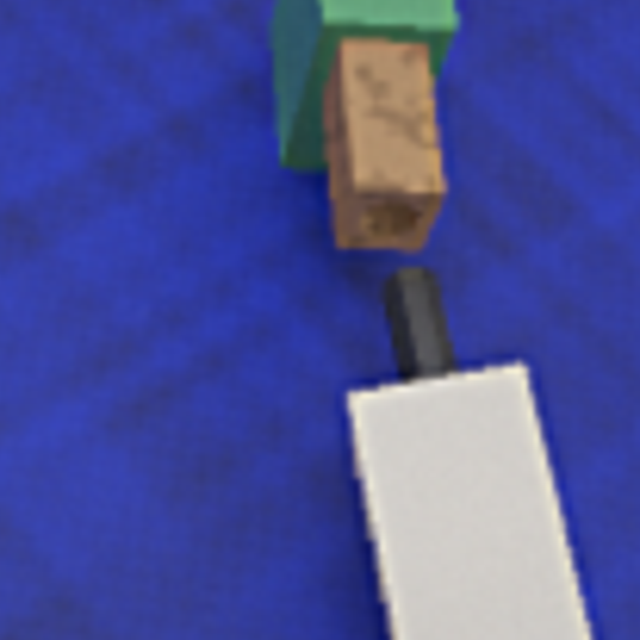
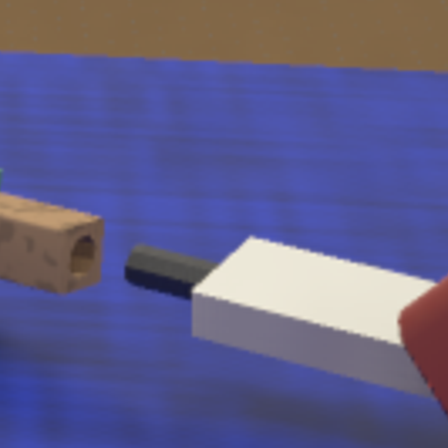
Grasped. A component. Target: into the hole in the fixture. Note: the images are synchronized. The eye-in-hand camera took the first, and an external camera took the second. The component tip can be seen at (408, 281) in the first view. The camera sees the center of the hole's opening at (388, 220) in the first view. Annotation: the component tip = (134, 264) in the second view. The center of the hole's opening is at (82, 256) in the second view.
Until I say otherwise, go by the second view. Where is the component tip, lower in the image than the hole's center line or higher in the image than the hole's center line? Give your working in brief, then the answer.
Leading end at (134, 264), hole at (82, 256)
Gap along the axis ≈ 6.4 mm
Pushed straight in, it lands at (88, 252)
Its miss has a component of 5.4 px toward the top of the picture
Scale that way ≈ 8.79 px/mm
Offset = 5.4 / 8.79 = 0.6 mm
So: Higher
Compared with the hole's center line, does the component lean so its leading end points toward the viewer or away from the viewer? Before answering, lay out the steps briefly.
Leading end at (134, 264)
30 mm back along its center line: (377, 325)
If it were straight, that would be at (362, 322)
The difference has a component of 16.3 px away from the viewer
At about 4.6 px/mm, that's 16.3 / 4.6 = 3.5 mm
Its tail end leans asin(3.5 / 30) = 7° that way, so its leading end points toward the viewer
So: Toward
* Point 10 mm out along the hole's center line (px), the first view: (399, 318)
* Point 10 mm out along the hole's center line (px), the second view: (155, 275)
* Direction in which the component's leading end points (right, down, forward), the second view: [-0.80, -0.22, 0.56]
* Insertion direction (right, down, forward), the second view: [-0.73, -0.21, 0.65]
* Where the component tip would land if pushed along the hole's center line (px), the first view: (401, 219)
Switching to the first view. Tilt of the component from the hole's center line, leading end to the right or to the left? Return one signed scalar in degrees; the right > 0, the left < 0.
-5
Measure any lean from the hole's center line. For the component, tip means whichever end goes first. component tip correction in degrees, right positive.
5
